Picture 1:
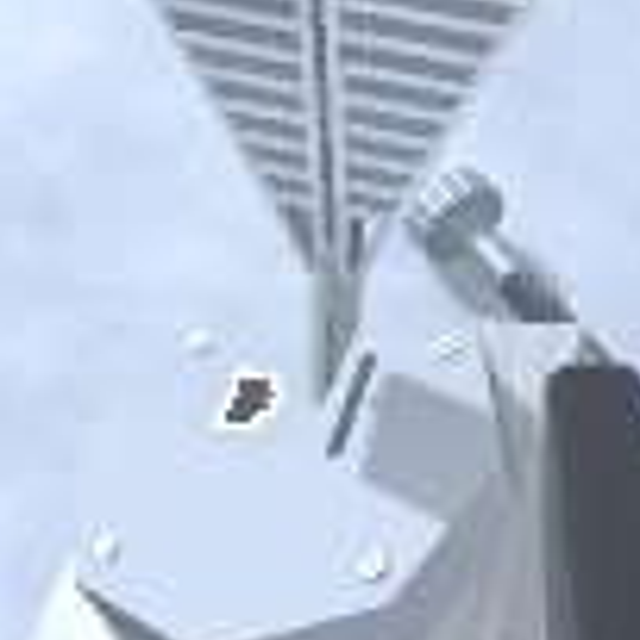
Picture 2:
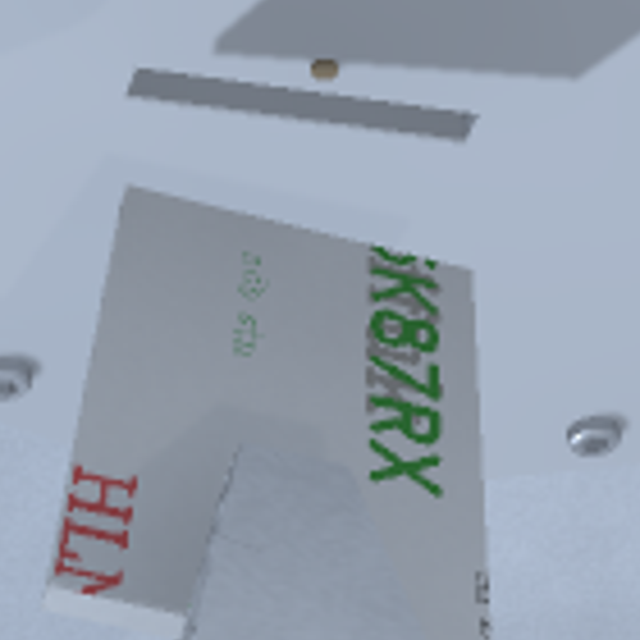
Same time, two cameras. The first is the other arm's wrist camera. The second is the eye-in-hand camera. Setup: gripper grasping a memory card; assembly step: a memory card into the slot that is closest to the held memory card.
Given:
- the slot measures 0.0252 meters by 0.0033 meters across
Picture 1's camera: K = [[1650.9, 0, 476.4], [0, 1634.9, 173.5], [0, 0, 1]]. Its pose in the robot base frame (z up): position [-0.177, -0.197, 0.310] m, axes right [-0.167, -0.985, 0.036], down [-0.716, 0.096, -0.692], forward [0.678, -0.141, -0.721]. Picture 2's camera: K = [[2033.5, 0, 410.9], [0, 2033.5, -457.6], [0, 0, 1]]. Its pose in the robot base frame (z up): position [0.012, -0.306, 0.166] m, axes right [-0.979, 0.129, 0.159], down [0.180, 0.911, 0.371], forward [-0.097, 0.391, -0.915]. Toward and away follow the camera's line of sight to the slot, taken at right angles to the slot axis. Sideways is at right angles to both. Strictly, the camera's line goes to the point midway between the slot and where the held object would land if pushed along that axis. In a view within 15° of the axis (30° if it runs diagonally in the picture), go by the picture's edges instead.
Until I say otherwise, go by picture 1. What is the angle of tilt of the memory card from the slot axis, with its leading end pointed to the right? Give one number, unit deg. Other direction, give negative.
-18
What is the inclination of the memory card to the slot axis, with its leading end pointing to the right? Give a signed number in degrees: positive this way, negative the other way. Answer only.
-18
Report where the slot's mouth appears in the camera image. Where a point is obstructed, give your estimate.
(352, 402)
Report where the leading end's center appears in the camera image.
(336, 364)
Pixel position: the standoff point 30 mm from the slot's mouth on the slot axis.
(302, 300)
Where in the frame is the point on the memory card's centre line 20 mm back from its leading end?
(337, 285)
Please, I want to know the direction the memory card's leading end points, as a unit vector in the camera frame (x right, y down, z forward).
[-0.06, 0.79, 0.61]
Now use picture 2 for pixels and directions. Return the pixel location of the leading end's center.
(297, 237)
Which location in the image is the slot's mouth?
(306, 107)
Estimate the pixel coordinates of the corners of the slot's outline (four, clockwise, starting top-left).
(138, 69), (480, 116), (465, 142), (127, 97)
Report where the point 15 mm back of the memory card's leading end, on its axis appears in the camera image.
(285, 404)
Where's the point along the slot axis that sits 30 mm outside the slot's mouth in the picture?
(322, 528)
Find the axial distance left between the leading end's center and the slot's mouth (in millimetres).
10.6 mm
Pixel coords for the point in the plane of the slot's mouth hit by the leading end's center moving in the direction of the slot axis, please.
(293, 105)
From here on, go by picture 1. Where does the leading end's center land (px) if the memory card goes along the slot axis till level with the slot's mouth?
(353, 398)
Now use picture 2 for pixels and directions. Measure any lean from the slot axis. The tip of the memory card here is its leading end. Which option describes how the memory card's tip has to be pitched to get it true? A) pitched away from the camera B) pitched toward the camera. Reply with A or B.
B
